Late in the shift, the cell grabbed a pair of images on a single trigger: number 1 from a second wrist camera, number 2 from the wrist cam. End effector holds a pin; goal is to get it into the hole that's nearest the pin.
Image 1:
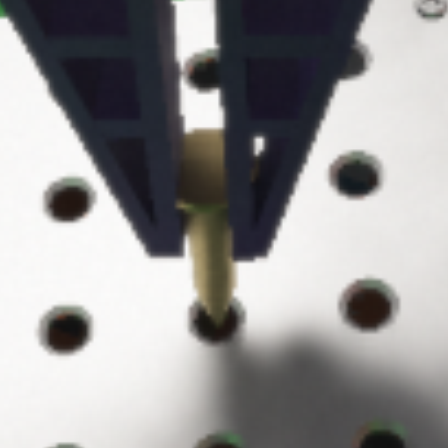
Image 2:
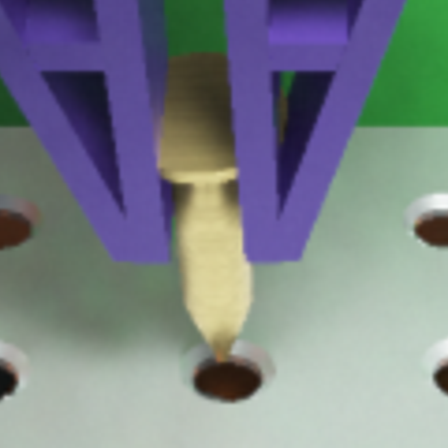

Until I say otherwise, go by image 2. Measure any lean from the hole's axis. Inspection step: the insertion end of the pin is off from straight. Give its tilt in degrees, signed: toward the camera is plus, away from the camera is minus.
-11°
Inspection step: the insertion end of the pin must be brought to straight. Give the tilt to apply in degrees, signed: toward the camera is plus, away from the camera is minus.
11°
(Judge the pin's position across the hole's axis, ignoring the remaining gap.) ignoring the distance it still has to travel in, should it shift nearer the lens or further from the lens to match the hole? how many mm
nearer the lens, 1 mm
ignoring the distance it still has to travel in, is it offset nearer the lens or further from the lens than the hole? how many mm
further from the lens, 1 mm
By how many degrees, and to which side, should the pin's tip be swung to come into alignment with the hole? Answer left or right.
3 degrees, left
